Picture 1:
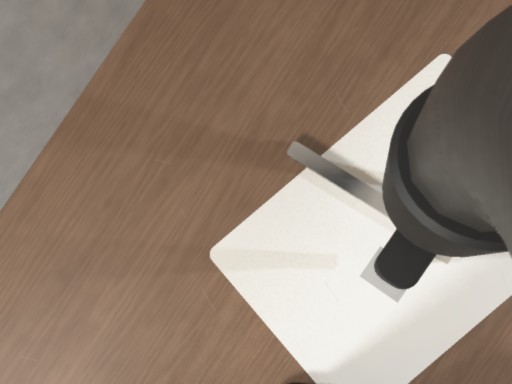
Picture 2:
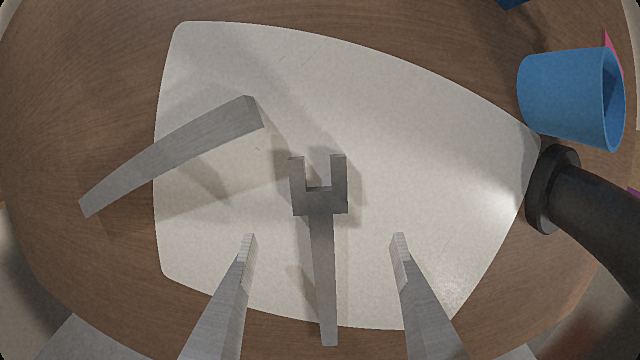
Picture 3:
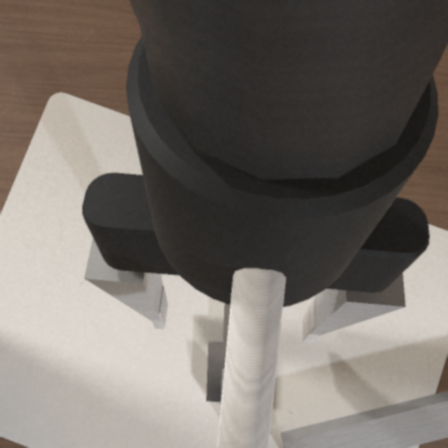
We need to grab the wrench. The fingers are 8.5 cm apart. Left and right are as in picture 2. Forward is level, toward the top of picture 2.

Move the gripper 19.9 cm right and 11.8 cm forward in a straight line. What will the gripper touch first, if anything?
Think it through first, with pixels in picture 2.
Path of the gripper's tip: (323, 242) to (562, 91)
Height above the table: 1.9 cm to 1.9 cm
After 14.5 cm, a finger hits the mug at (548, 130).
Answer: The mug
